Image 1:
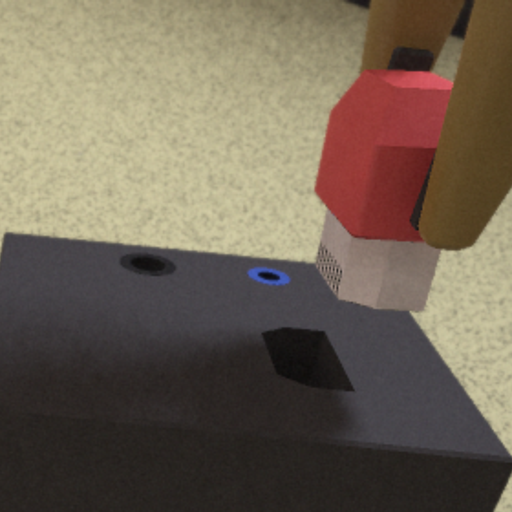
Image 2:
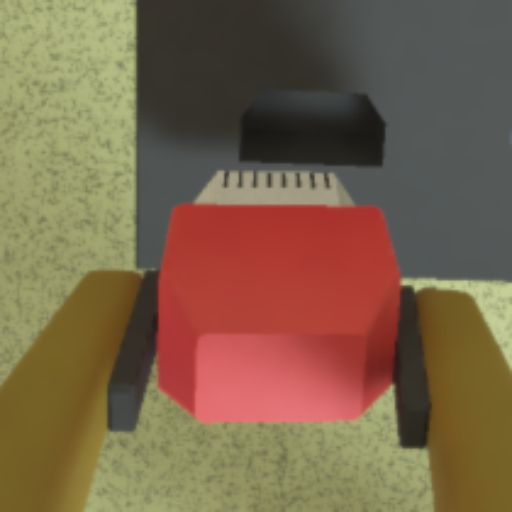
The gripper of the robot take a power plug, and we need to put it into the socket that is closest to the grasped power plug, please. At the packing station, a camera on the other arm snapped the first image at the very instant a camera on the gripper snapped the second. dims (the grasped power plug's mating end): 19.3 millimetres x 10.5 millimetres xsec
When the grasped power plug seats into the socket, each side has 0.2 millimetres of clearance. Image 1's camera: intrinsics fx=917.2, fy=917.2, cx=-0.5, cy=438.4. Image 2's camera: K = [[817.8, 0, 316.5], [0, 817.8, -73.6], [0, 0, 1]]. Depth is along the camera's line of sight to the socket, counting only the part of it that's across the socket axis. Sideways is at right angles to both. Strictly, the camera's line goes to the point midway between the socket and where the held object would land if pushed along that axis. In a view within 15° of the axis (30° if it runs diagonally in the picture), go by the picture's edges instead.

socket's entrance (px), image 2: [312, 128]
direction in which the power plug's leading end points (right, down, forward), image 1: [-0.04, 0.86, 0.50]
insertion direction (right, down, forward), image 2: [-0.02, -0.23, 0.97]

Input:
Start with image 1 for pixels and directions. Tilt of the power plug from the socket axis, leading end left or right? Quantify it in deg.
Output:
right, 3°

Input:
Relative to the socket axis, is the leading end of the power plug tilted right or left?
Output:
right
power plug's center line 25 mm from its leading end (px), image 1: [409, 97]
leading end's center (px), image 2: [274, 211]
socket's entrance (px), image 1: [303, 356]
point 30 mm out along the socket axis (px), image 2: [316, 270]
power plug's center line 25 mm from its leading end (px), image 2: [280, 360]
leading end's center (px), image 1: [363, 284]
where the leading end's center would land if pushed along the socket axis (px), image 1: [334, 373]
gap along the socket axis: 1.43 cm

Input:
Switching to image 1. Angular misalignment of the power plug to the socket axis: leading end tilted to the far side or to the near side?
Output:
near side

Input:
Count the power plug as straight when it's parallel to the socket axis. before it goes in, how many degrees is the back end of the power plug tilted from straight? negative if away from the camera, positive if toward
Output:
-2°
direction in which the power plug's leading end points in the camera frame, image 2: [-0.07, -0.19, 0.98]

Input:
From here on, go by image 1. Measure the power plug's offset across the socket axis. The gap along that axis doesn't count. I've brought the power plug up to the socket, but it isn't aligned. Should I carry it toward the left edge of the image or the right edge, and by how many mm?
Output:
The left edge, 5.0 mm

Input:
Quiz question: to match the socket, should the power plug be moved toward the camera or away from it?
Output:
Away from it

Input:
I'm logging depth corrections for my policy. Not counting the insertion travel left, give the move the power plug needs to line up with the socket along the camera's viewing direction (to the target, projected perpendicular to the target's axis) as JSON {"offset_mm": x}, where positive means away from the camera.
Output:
{"offset_mm": 3.1}
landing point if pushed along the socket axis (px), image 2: [278, 151]

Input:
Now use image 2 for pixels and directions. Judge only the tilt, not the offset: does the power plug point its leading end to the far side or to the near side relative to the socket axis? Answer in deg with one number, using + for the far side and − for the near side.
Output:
2

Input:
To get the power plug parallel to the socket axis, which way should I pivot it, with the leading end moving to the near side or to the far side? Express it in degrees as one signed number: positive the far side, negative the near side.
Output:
-2

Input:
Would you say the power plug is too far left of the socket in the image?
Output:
Yes

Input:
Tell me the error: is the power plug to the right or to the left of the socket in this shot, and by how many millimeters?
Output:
To the left, 4.7 millimeters
